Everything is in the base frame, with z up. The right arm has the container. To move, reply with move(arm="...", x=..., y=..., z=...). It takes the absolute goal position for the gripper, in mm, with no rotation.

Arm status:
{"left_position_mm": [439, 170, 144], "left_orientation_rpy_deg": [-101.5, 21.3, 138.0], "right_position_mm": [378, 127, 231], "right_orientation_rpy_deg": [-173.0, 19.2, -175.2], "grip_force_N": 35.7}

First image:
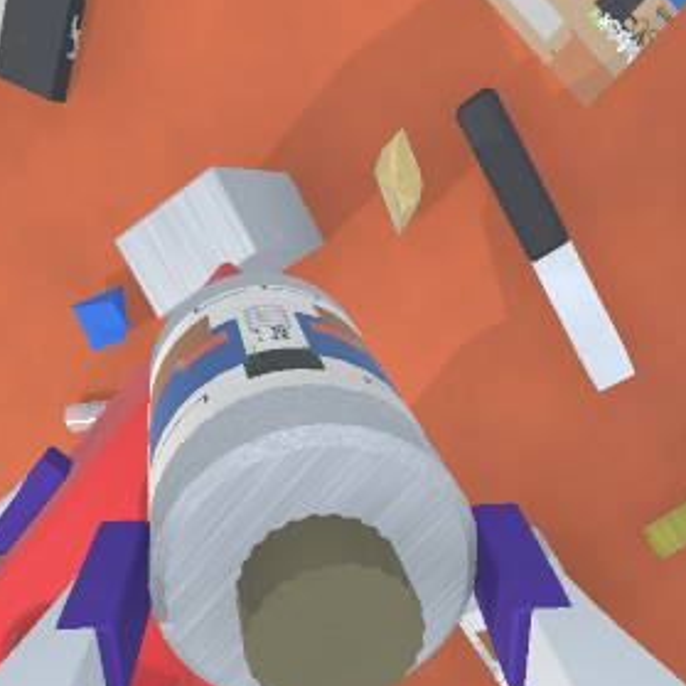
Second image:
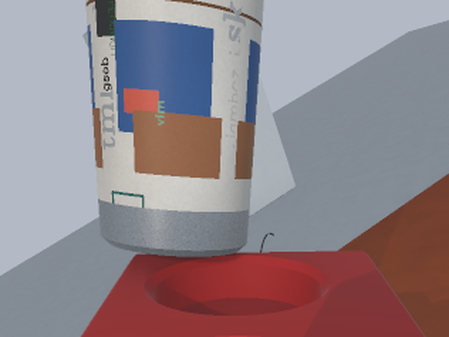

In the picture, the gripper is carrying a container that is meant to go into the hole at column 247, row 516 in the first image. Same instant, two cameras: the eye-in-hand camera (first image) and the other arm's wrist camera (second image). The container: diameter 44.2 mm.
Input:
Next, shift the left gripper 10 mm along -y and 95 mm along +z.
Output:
move(arm="left", x=439, y=160, z=239)
